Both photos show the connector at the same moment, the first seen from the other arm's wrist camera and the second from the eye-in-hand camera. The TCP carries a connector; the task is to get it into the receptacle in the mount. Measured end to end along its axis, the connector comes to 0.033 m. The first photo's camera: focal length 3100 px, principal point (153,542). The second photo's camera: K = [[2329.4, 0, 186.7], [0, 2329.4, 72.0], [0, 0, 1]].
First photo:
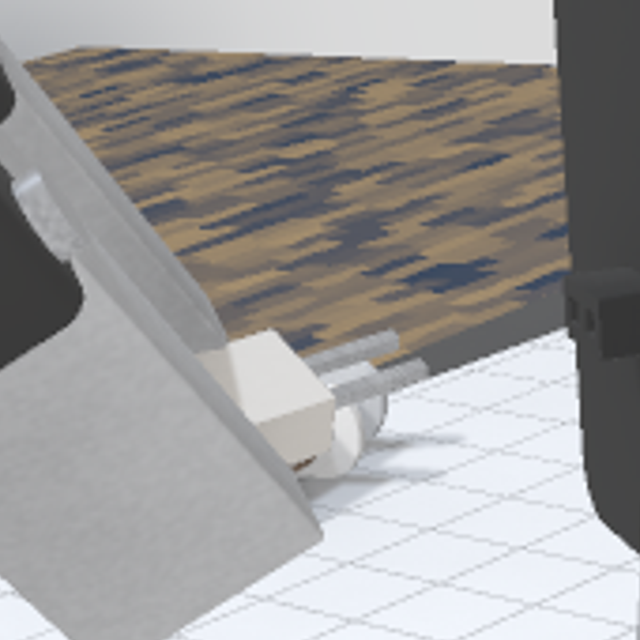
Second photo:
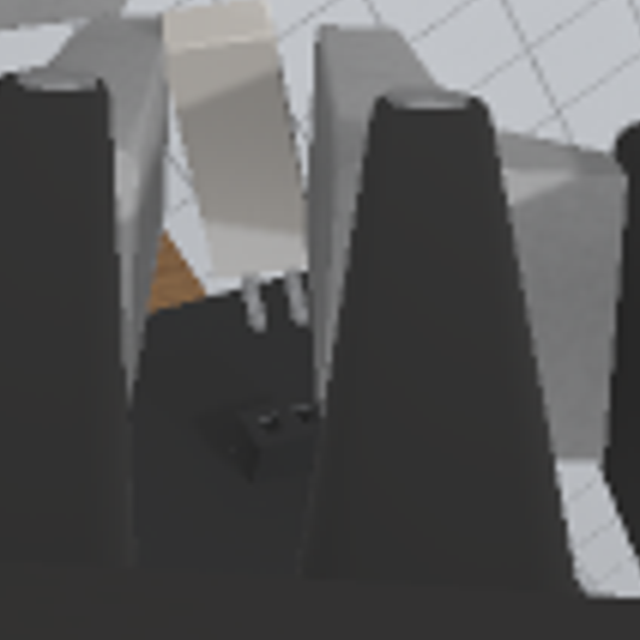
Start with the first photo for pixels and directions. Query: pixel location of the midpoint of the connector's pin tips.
(409,353)
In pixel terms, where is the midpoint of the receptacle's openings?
(581,317)
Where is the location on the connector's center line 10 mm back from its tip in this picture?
(280,396)
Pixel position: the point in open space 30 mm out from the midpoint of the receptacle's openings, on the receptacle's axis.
(152,381)
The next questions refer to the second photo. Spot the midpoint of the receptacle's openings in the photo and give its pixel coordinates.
(288,418)
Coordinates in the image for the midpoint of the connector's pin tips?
(280,321)
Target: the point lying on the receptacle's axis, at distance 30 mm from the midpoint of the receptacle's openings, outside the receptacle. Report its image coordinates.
(347,157)
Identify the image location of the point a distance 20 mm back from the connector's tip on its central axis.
(242,149)
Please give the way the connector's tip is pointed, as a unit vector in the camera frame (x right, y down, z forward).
[0.17, 0.73, 0.67]
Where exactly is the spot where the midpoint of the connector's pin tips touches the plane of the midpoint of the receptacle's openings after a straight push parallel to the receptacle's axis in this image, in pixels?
(257,429)
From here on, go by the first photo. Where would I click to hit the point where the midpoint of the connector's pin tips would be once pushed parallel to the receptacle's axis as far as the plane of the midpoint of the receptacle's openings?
(596,325)
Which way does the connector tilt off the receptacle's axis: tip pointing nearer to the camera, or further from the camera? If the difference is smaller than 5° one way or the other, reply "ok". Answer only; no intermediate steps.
further
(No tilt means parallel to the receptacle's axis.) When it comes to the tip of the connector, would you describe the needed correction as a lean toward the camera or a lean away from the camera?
Toward
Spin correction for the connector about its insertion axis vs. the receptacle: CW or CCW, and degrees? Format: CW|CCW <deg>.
CCW 25
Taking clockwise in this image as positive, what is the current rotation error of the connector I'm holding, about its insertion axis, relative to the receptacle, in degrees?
+25°
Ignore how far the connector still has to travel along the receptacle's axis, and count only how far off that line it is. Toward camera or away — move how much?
3 mm away from the camera.
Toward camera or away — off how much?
3 mm toward the camera.
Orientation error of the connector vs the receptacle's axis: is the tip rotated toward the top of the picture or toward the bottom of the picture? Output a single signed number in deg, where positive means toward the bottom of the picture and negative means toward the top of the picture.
-9
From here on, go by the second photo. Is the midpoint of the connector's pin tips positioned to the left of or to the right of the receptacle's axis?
left
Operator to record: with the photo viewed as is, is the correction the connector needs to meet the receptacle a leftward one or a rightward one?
Rightward
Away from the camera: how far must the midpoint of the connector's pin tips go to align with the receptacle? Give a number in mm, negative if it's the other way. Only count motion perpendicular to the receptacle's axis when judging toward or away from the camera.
2
